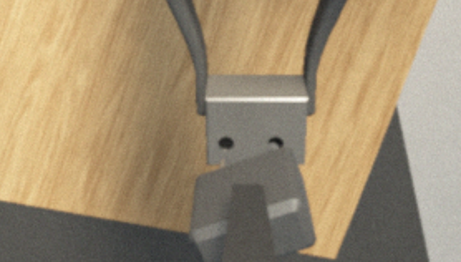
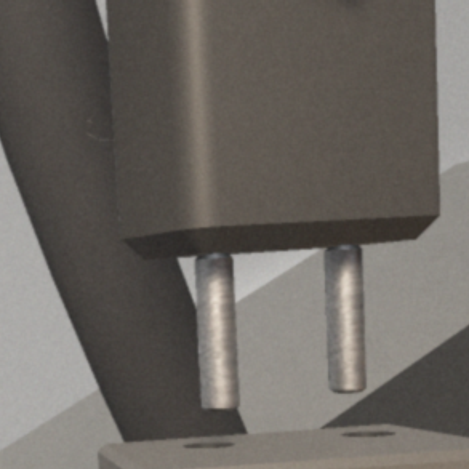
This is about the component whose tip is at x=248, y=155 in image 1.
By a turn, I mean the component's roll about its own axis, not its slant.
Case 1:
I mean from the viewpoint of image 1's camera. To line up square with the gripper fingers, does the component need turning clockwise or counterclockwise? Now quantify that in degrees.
clockwise, 20°

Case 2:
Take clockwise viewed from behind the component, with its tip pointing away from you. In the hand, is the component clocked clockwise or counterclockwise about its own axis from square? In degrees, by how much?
counterclockwise, 20°

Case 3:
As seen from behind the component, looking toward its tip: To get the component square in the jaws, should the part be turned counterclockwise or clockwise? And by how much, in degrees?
clockwise, 20°
